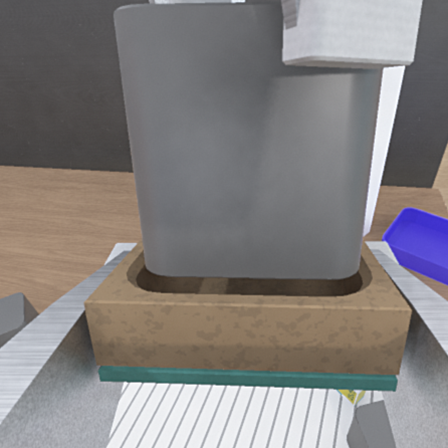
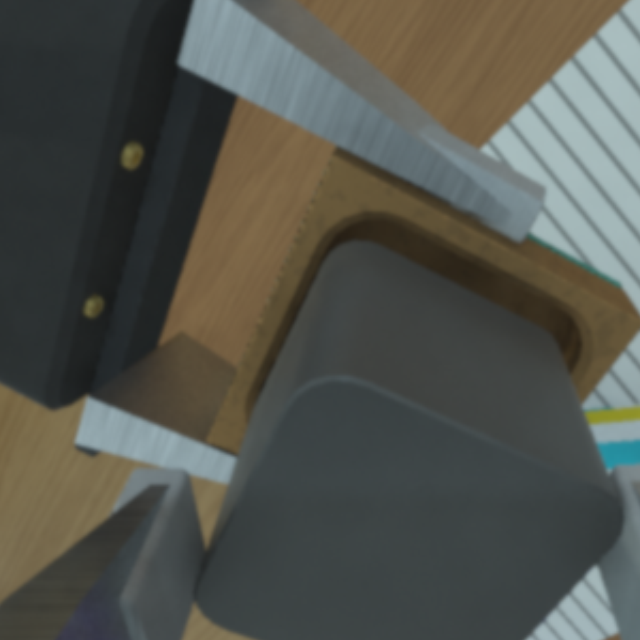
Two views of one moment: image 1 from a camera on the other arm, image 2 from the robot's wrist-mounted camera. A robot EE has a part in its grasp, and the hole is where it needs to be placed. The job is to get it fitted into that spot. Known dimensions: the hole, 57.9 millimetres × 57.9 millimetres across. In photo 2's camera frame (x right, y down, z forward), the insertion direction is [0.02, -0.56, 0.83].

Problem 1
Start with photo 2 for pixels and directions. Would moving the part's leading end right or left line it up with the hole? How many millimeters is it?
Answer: right, 2.7 mm
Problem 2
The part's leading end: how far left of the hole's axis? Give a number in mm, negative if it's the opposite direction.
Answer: +2.7
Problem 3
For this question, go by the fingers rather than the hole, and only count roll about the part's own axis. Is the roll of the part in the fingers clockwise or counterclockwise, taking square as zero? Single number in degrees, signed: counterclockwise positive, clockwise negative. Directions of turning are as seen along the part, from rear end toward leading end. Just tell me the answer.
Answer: -28
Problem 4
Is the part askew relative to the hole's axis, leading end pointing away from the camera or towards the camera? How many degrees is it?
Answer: 0 deg
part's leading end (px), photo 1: (253, 236)
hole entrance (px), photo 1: (251, 240)
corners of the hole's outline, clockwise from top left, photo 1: (180, 210), (330, 212), (375, 293), (120, 287)
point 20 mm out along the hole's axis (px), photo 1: (251, 176)
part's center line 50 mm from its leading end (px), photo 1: (253, 46)
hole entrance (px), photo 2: (413, 386)
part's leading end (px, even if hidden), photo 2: (400, 390)
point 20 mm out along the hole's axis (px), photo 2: (414, 437)
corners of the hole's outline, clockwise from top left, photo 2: (349, 200), (605, 334), (461, 526), (239, 433)
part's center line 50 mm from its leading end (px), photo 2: (399, 552)
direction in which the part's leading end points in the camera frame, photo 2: [0.01, -0.56, 0.83]
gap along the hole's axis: 2.6 mm
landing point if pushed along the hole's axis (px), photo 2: (400, 384)
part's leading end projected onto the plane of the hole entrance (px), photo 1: (253, 244)
